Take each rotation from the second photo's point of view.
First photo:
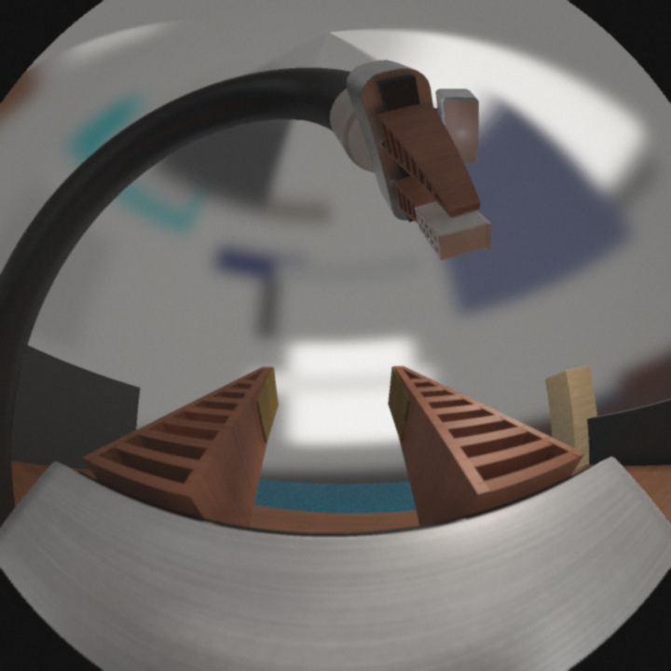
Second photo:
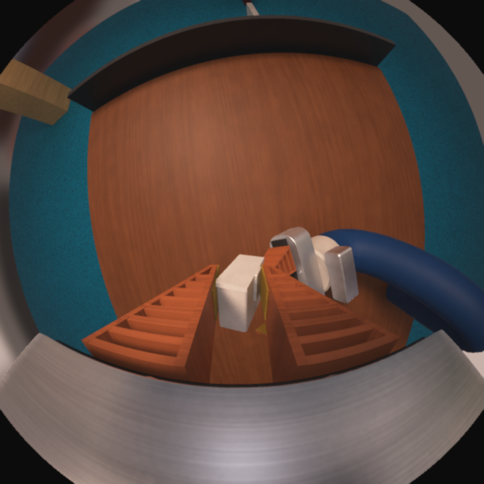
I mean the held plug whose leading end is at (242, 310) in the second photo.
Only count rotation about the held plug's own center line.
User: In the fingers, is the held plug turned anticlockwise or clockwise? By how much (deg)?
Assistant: clockwise, 19°

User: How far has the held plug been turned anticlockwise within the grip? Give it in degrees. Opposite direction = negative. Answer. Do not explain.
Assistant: -19
